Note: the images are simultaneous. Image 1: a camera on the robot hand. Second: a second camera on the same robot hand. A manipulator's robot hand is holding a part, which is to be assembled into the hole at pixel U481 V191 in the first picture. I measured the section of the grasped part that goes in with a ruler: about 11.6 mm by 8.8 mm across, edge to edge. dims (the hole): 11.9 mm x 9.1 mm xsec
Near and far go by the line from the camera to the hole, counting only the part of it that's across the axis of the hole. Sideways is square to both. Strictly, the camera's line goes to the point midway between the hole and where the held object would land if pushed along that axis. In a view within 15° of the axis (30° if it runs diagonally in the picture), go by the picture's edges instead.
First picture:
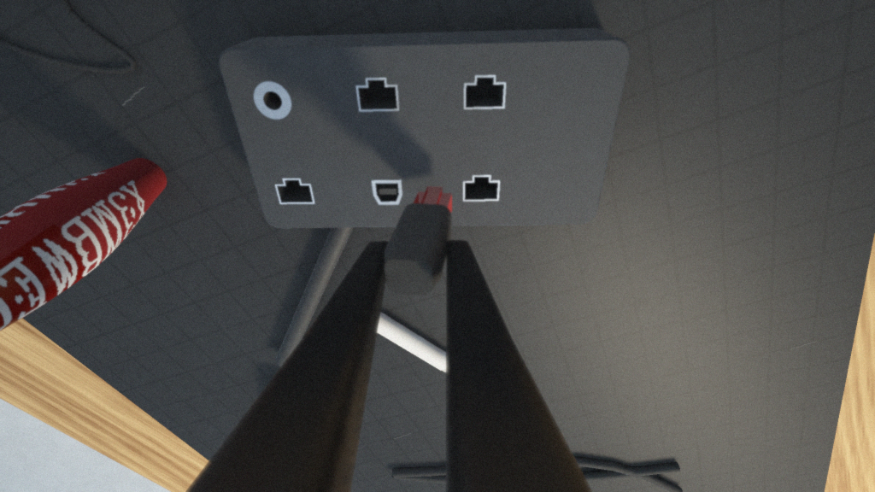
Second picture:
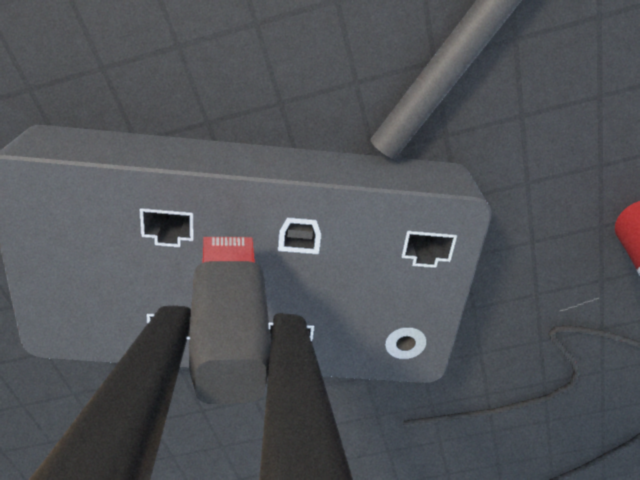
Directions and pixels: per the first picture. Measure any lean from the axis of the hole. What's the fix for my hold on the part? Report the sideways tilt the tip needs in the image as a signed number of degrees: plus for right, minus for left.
-8°

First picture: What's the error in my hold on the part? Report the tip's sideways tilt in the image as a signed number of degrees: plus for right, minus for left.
8°

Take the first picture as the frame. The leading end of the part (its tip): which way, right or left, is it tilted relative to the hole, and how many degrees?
Right, 8°

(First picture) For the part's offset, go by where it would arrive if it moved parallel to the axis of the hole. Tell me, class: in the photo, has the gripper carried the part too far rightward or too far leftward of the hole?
It has carried it too far leftward.

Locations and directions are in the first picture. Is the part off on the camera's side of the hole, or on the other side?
the camera's side
